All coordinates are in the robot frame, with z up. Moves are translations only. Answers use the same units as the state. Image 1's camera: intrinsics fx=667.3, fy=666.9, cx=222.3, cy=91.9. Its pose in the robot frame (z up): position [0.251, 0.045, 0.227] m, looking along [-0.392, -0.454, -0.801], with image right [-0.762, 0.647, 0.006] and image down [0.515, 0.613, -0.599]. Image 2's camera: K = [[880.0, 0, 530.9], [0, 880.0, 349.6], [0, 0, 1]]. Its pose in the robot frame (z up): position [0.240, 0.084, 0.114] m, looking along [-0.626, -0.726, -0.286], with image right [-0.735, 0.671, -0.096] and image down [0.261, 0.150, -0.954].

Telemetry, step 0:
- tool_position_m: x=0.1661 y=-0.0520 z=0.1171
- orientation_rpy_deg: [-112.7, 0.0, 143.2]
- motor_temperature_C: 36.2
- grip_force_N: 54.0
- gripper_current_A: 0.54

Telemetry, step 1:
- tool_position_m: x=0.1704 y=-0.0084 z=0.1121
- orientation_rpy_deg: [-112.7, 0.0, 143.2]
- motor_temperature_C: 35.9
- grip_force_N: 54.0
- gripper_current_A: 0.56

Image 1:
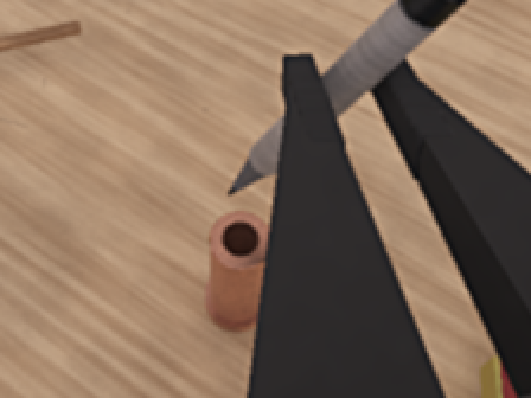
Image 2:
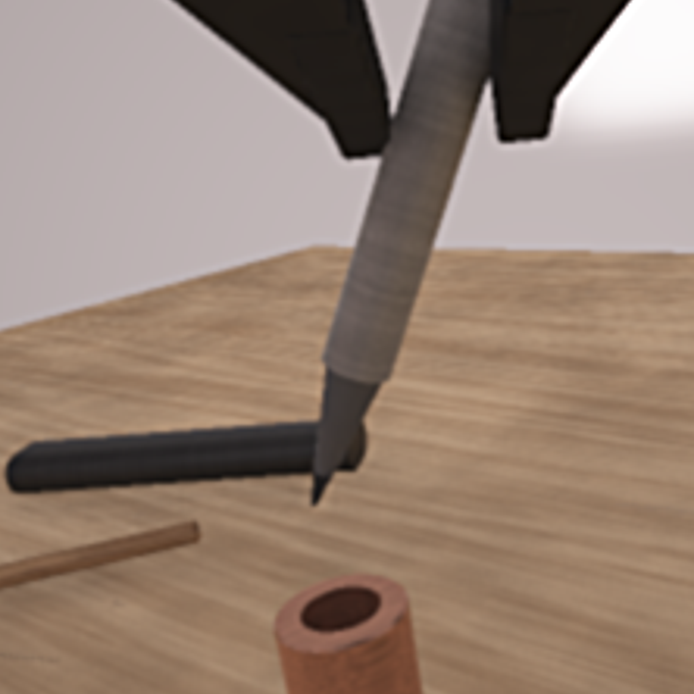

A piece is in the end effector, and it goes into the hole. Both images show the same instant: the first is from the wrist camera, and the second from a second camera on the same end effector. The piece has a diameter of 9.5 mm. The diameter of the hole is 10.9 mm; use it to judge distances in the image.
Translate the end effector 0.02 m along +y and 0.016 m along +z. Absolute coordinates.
x=0.1704 y=0.0116 z=0.1281
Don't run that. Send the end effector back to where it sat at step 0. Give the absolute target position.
x=0.1661 y=-0.0520 z=0.1171
